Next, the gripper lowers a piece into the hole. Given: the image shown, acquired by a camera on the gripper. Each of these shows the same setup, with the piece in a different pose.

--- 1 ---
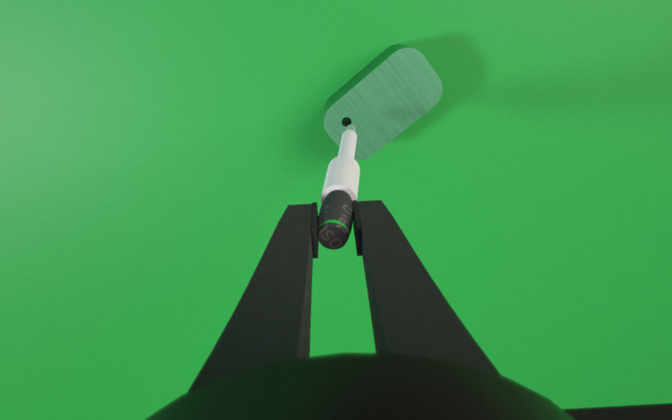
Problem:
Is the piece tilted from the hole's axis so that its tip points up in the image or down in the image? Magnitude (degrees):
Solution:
up, 9°

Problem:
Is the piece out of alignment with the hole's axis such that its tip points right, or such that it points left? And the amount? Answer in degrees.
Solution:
right, 7°

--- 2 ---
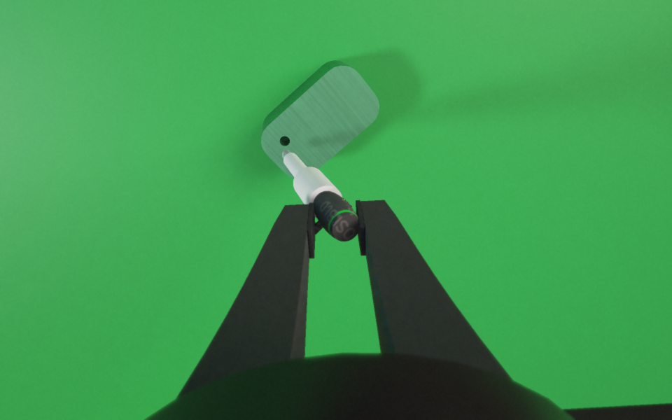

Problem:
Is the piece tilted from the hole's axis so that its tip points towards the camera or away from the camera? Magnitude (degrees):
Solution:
0°

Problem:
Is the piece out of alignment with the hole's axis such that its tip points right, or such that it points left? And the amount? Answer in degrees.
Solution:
left, 11°
